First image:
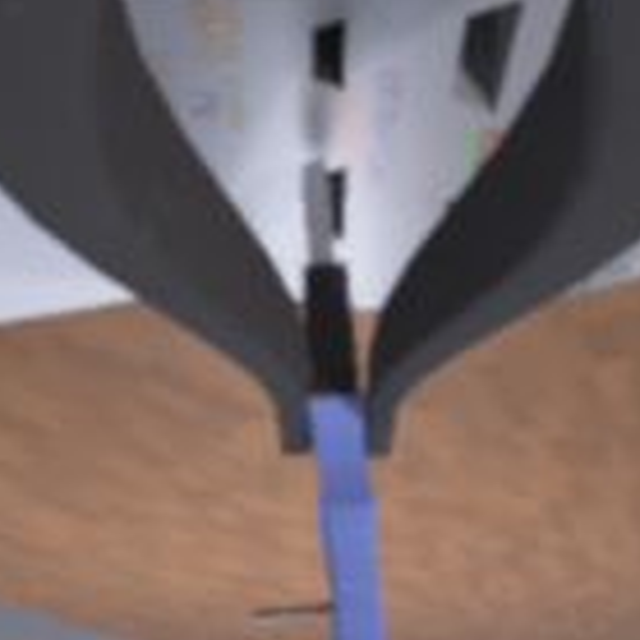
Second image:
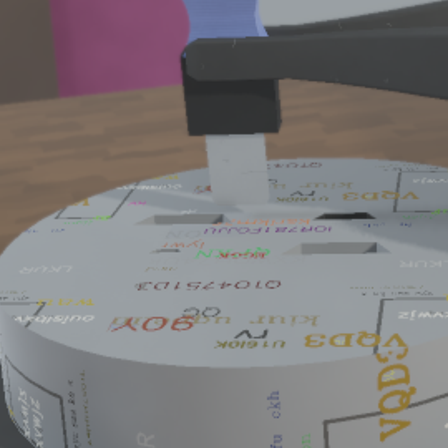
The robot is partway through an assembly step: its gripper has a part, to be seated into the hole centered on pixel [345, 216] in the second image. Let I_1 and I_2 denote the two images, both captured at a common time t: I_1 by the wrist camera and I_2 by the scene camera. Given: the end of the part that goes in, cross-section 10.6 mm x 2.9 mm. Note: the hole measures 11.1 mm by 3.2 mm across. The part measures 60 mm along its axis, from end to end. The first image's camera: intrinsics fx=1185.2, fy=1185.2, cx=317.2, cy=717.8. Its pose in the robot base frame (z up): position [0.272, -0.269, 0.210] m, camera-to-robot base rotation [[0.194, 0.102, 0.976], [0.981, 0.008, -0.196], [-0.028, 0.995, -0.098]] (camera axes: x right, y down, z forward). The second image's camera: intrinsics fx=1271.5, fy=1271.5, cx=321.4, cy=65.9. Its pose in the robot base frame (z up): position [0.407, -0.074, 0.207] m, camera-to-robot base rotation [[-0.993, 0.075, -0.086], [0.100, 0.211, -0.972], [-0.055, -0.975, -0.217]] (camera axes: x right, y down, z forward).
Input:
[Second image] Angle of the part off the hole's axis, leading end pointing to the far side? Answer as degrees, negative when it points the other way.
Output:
7

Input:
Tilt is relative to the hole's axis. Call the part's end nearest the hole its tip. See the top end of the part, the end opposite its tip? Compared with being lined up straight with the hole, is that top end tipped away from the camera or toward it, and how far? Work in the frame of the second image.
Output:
Toward the camera, 7 degrees.

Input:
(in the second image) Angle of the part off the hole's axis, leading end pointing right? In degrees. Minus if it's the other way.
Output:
1

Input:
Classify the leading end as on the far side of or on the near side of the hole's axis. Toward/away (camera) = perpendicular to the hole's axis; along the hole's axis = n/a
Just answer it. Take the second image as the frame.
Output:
Far side

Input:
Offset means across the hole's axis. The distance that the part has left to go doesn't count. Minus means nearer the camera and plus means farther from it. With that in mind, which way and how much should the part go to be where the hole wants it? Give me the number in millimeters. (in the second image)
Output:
-4 mm
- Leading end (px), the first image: [313, 178]
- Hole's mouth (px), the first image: [328, 55]
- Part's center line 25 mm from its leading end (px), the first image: [332, 380]
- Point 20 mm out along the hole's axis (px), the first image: [323, 239]
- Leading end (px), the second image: [242, 202]
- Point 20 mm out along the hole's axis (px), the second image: [339, 110]
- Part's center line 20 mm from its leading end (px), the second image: [232, 101]
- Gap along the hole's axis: 3 mm
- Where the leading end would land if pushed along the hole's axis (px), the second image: [243, 215]
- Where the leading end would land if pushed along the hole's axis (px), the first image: [313, 158]
